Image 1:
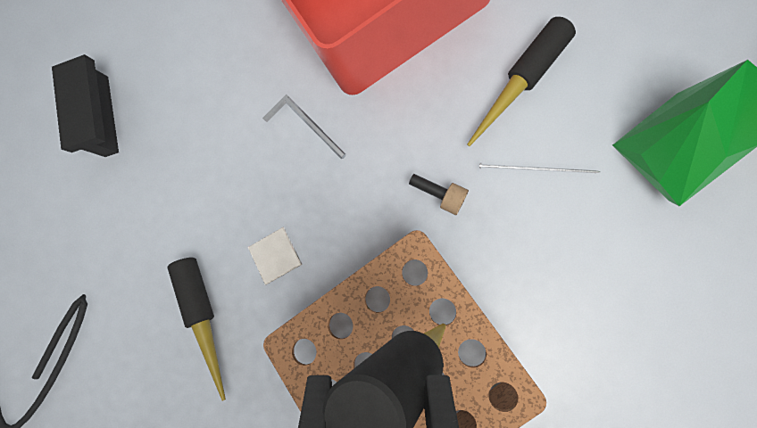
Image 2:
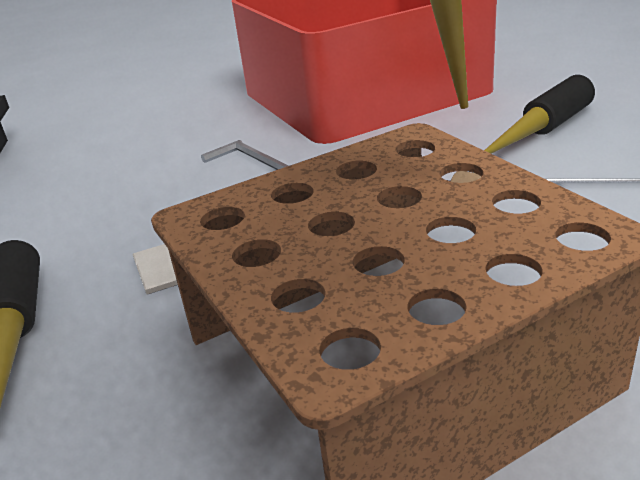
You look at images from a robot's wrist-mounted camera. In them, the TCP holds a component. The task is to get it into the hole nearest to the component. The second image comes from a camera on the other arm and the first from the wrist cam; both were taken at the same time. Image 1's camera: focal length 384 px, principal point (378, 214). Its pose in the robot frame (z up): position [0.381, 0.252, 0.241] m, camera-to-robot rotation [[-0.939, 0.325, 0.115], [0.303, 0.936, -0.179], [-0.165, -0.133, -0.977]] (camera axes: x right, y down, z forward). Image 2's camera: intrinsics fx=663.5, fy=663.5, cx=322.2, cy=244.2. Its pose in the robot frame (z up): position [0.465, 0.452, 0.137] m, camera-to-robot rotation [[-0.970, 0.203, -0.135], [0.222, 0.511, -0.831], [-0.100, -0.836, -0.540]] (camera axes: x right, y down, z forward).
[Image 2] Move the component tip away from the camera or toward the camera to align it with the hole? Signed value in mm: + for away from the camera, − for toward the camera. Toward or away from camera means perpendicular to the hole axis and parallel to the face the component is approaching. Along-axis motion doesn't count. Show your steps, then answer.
Tip at (464, 107), hole at (461, 172)
Gap along the axis ≈ 23.5 mm
Pushed straight in, it lands at (463, 177)
Its miss has a component of 5.1 px toward the camera
Scale that way ≈ 1.46 px/mm
Offset = 5.1 / 1.46 = 3.5 mm
So: 3.5

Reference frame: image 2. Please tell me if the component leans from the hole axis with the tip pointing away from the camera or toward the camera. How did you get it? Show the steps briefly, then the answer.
Tip at (464, 107)
20 mm back along its center line: (453, 42)
If it were straight, that would be at (465, 39)
The difference has a component of 1.6 px toward the camera
At about 1.07 px/mm, that's 1.6 / 1.07 = 1.5 mm
Its back end leans asin(1.5 / 20) = 4° that way, so its tip points away from the camera
So: Away

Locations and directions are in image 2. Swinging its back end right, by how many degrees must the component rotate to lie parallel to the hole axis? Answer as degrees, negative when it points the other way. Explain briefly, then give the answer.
Tip at (464, 107)
20 mm back along its center line: (453, 42)
If it were straight, that would be at (465, 39)
The difference has a component of 12.2 px left
At about 3.66 px/mm, that's 12.2 / 3.66 = 3.3 mm
Its back end leans asin(3.3 / 20) = 9° that way, so its tip points right
So: 9
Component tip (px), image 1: (443, 326)
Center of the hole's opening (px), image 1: (442, 311)
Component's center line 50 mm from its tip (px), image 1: (416, 357)
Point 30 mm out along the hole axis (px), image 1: (442, 320)
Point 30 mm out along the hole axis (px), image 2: (462, 81)
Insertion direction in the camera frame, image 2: [0.10, 0.84, 0.54]
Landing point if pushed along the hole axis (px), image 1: (443, 319)

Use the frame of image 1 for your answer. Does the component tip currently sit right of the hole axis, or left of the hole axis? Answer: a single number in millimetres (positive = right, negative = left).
0.3
